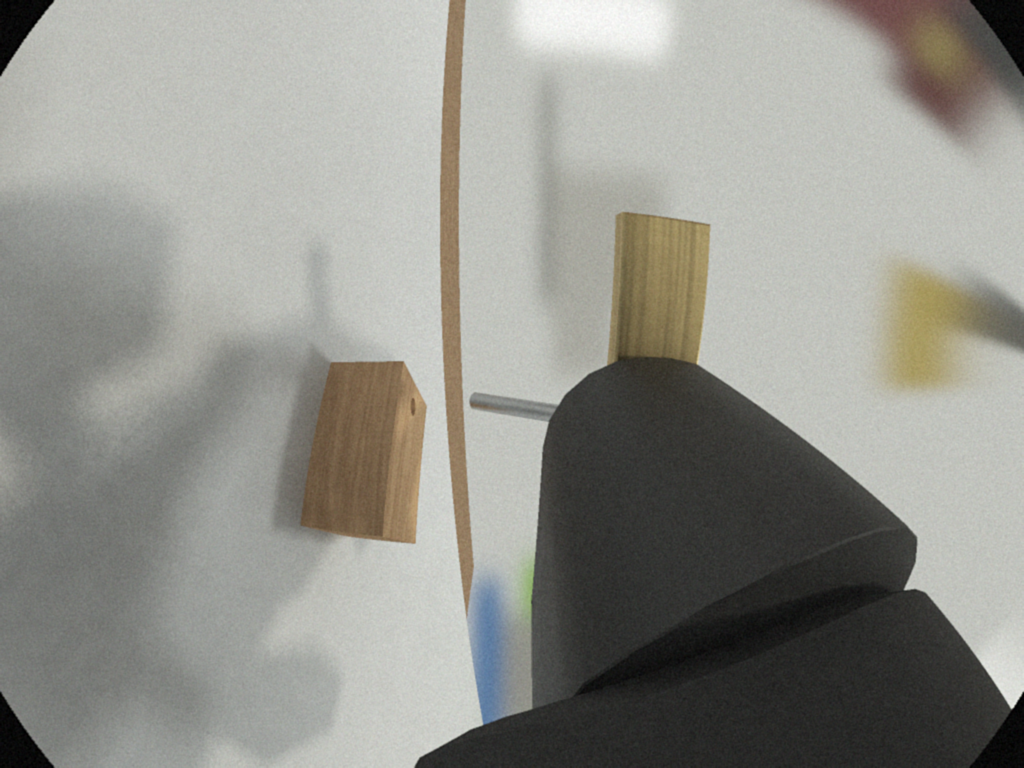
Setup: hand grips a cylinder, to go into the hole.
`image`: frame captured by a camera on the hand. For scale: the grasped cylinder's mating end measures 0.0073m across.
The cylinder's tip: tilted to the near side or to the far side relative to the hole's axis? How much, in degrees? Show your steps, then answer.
If it were straight, the cylinder would be seen about 83° from end-on
It's seen about 64° from end-on
Its rear end leans 83 - 64 = 19° to the near side, so its tip points to the far side
So: Far side, 19 degrees
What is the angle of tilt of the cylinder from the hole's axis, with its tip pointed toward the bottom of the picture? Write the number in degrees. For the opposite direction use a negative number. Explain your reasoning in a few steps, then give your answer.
Tip at (472, 400)
30 mm back along its center line: (541, 411)
If it were straight, that would be at (544, 400)
The difference has a component of 10.7 px toward the bottom of the picture
At about 2.49 px/mm, that's 10.7 / 2.49 = 4.3 mm
Its rear end leans asin(4.3 / 30) = 8° that way, so its tip points toward the top of the picture
So: -8
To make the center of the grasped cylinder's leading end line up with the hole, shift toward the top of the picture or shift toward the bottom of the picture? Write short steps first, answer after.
Tip at (472, 400), hole at (413, 406)
Gap along the axis ≈ 25.7 mm
Pushed straight in, it lands at (412, 399)
Its miss has a component of 6.9 px toward the top of the picture
Scale that way ≈ 2.35 px/mm
Offset = 6.9 / 2.35 = 2.9 mm
So: Down
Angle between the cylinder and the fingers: 70 degrees
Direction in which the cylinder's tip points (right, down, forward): [-0.93, -0.13, 0.35]
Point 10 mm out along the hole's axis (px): (435, 407)
